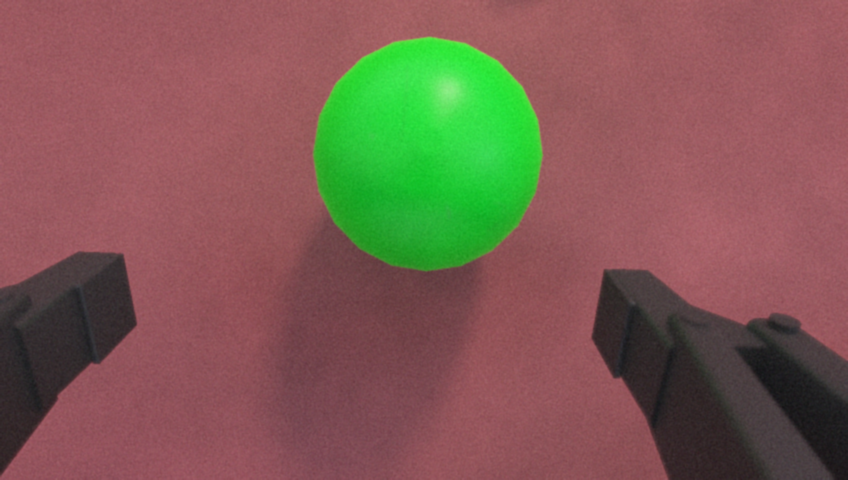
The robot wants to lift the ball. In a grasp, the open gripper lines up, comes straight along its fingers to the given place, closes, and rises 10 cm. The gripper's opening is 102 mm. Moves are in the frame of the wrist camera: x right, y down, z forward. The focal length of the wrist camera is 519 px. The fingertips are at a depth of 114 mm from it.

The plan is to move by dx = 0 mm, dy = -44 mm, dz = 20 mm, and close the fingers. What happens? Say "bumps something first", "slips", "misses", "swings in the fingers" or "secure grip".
secure grip

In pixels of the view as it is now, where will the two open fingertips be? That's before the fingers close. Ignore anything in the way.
(173, 110) and (570, 125)

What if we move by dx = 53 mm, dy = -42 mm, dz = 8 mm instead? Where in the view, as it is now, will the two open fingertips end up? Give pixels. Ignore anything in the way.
(376, 103) and (808, 120)
